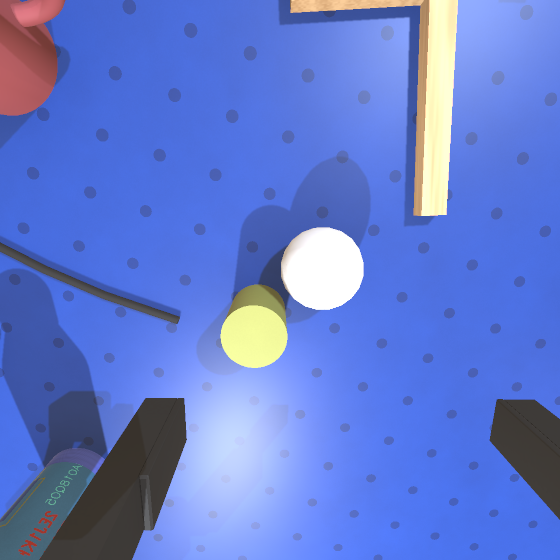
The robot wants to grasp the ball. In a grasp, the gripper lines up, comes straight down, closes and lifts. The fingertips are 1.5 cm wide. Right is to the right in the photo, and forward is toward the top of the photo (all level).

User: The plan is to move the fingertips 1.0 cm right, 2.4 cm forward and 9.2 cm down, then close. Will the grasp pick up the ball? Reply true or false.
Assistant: false
